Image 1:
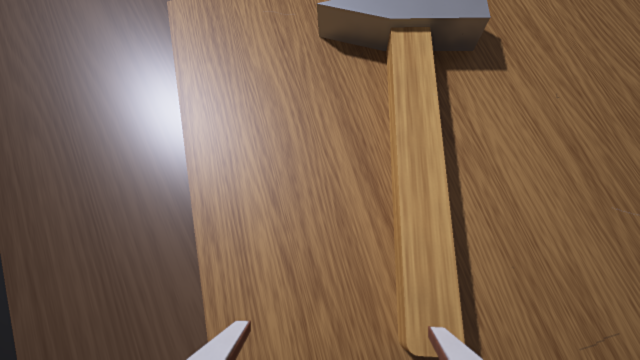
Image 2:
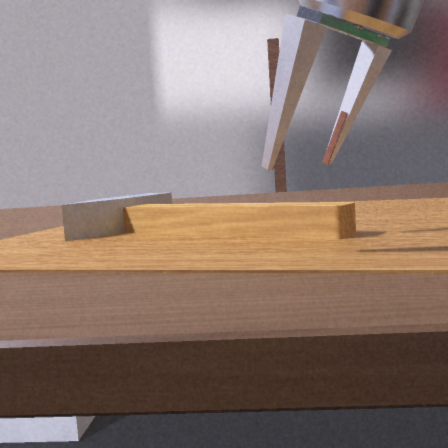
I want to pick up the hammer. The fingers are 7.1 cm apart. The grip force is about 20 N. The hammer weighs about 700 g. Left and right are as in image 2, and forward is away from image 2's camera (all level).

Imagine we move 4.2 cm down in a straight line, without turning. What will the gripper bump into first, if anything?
The hammer
